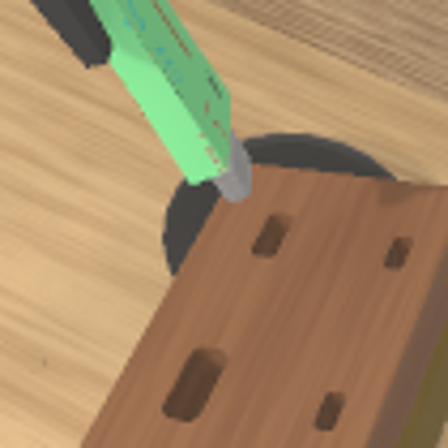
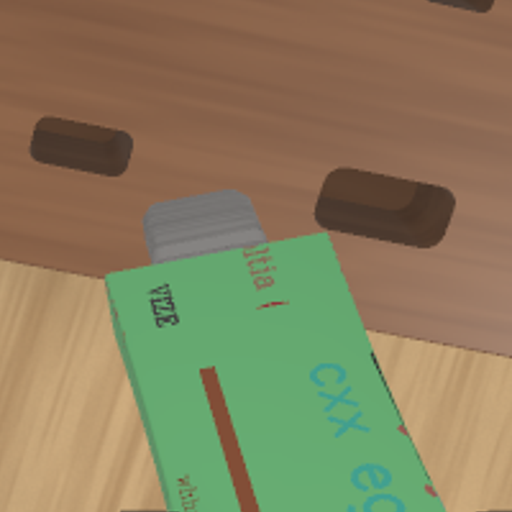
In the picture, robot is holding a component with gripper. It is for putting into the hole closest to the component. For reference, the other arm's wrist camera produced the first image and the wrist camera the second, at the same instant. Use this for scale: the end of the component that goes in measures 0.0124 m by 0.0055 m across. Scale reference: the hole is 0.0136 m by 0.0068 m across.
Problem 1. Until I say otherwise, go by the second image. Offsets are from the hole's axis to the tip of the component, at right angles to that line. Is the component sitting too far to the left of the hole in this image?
No
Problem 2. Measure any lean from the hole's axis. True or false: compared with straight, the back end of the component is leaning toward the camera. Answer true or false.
false
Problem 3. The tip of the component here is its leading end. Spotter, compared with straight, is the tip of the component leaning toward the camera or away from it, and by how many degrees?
Toward the camera, 11°
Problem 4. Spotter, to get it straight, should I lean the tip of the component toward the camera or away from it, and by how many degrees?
Away from the camera, 11°
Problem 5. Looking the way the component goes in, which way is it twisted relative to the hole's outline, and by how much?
Counterclockwise, 24°
